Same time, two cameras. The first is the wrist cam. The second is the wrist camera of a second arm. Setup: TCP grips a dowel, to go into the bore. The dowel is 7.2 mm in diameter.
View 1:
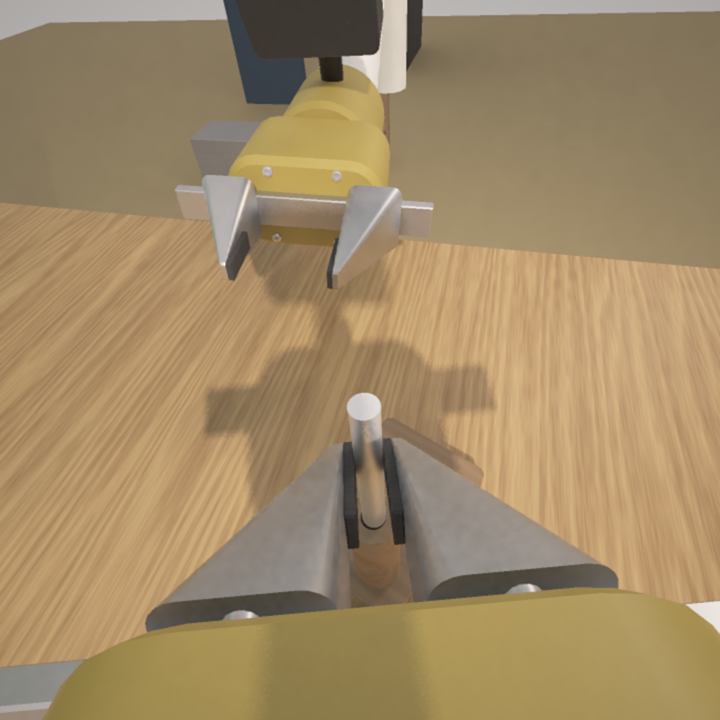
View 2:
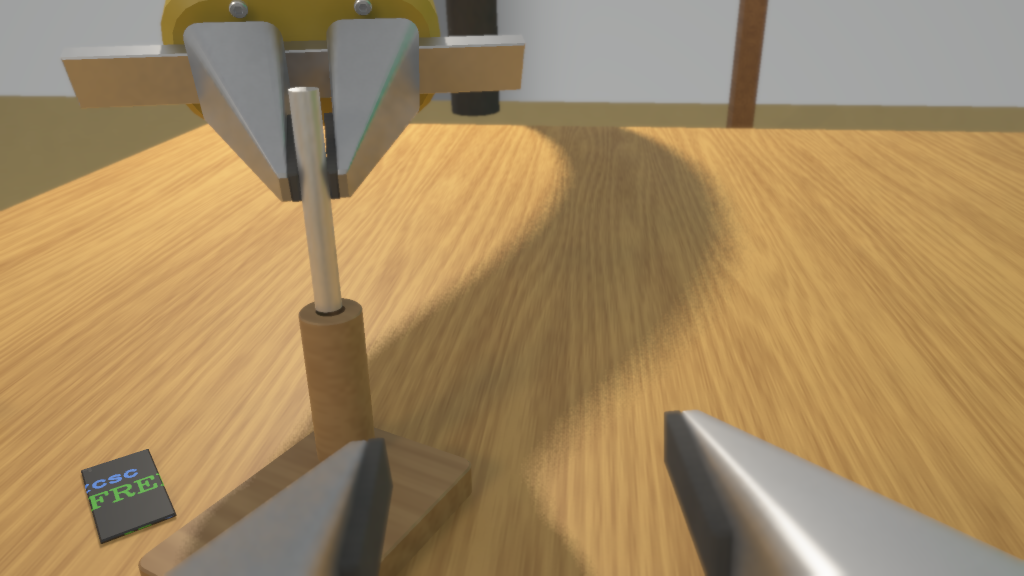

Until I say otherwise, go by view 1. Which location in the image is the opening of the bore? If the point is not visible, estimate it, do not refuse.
[373, 517]
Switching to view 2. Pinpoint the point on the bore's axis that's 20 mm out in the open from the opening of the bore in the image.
[322, 240]
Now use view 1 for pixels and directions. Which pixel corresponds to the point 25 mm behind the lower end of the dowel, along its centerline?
[370, 478]
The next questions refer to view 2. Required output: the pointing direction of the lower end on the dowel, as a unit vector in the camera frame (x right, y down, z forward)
[0.01, 0.92, 0.40]
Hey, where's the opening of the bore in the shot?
[330, 310]
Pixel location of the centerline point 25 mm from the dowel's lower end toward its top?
[318, 218]
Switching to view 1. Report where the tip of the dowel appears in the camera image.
[374, 516]
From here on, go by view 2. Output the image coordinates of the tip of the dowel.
[328, 306]
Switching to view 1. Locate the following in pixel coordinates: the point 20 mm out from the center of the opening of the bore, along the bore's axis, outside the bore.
[370, 488]
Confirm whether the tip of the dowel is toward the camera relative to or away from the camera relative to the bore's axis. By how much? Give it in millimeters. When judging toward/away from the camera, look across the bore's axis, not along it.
0.1 mm toward
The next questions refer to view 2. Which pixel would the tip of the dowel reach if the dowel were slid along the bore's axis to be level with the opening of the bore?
[329, 310]
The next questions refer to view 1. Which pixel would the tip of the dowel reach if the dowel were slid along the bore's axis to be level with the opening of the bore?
[374, 517]
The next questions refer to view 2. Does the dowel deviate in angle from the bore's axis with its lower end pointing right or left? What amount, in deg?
0°
